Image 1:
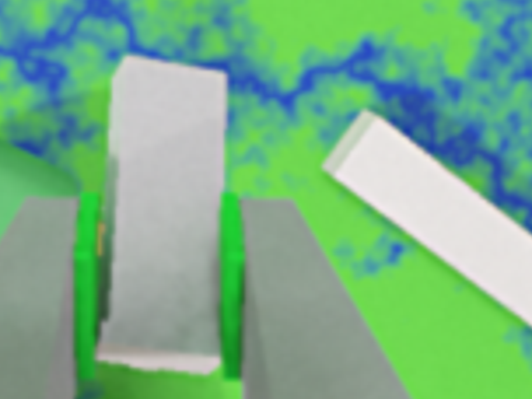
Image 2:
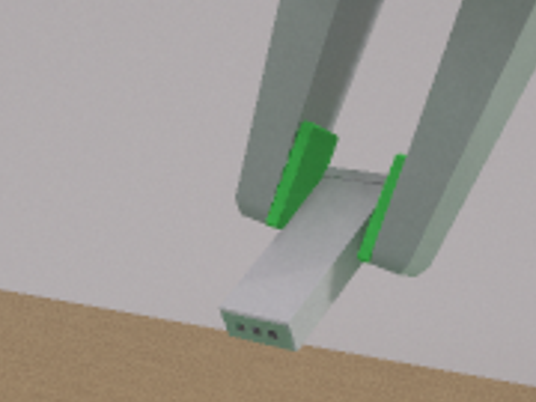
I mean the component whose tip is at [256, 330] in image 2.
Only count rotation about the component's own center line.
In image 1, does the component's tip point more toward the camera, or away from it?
away

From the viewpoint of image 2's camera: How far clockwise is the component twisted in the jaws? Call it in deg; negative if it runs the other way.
-17

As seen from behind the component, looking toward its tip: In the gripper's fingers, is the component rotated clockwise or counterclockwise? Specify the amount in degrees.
17° clockwise
